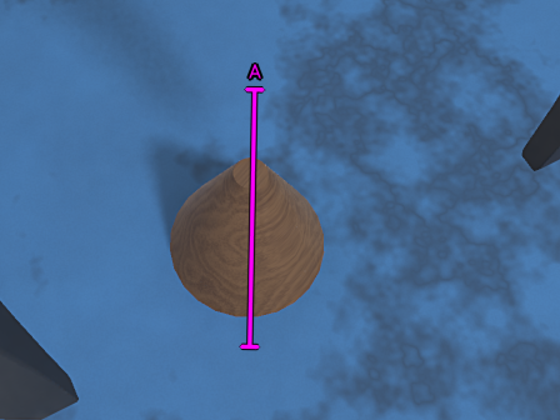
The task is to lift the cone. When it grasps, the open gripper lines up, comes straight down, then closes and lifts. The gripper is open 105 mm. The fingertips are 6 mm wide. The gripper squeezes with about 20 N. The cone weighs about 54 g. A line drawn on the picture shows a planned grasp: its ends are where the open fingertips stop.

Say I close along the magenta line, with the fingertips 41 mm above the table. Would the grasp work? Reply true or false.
true
